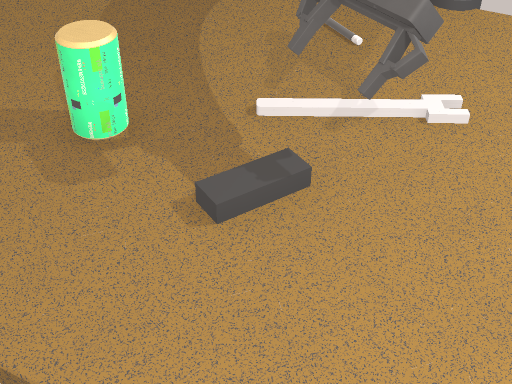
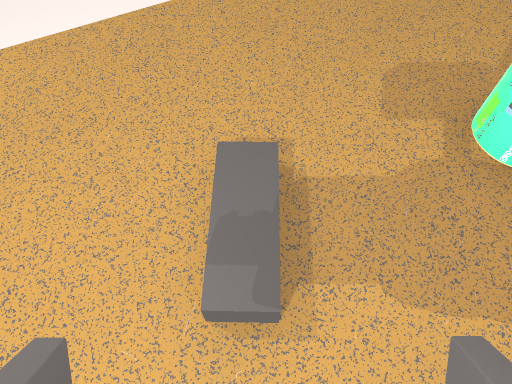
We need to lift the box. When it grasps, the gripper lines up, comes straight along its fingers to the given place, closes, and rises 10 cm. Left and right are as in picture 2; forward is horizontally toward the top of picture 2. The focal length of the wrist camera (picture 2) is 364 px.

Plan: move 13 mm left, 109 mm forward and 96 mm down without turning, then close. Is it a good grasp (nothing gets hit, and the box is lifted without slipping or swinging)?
Yes.

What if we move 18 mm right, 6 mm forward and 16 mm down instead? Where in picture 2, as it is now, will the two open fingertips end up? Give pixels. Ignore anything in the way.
(153, 347) and (476, 346)
